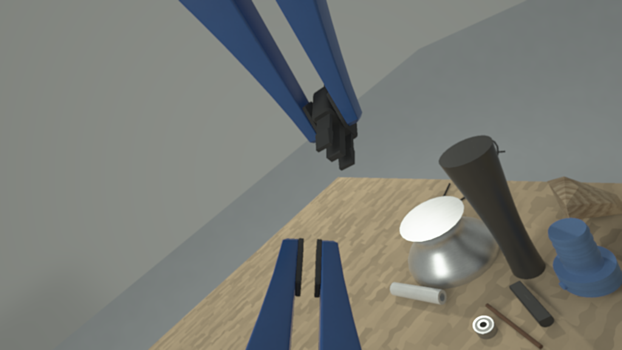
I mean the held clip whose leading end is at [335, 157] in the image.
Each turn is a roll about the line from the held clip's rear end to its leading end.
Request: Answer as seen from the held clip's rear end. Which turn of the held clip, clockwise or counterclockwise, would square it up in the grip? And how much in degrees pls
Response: 4° counterclockwise
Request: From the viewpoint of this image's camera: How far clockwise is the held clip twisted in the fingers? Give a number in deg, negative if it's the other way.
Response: -4
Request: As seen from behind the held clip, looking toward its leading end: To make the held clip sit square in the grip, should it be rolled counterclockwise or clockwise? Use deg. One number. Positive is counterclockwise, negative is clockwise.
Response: 4
